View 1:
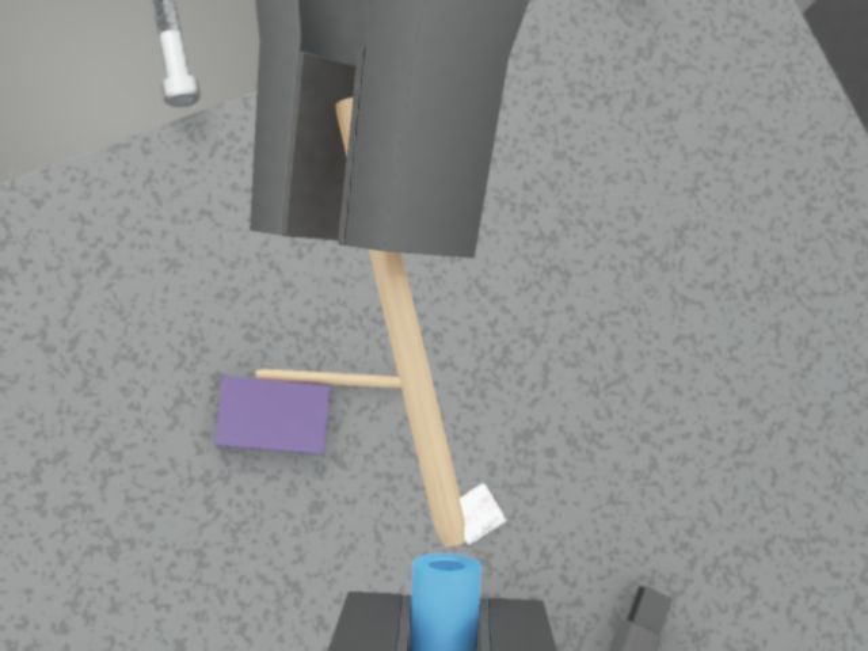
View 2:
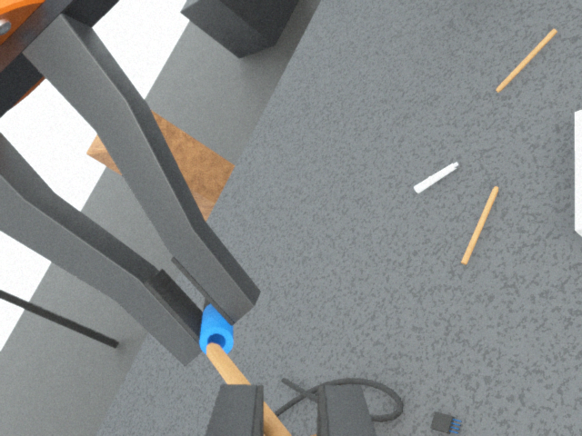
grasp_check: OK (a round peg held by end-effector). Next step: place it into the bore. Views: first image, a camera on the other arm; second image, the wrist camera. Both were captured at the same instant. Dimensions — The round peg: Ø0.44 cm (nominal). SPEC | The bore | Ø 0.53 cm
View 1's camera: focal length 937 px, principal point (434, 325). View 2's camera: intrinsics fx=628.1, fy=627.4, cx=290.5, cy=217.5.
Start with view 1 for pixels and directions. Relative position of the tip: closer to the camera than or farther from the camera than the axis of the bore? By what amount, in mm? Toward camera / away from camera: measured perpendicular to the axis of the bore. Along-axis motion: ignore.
1.0 mm closer
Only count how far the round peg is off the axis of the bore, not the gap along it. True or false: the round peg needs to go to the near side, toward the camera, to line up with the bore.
False
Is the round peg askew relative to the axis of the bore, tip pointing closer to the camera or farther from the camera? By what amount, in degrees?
11° closer
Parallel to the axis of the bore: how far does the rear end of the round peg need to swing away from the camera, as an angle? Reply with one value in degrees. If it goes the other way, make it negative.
-11
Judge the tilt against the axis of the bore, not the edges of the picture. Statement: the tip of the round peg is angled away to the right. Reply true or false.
true
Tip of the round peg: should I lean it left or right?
Left.
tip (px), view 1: (454, 544)
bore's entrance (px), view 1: (447, 564)
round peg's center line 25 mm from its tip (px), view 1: (413, 371)
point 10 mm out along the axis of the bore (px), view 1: (450, 494)
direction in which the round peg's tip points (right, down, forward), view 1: [0.23, 0.96, -0.13]
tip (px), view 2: (211, 347)
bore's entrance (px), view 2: (216, 342)
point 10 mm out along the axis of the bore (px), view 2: (215, 359)
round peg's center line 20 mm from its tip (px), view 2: (234, 378)
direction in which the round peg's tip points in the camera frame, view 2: [-0.41, -0.21, 0.89]
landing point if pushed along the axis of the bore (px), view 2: (211, 342)
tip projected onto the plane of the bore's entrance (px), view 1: (454, 566)
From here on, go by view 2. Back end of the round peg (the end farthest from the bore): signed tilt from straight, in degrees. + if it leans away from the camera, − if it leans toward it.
-5°
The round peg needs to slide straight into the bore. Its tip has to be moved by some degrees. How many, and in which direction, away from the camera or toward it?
5 degrees, toward the camera.
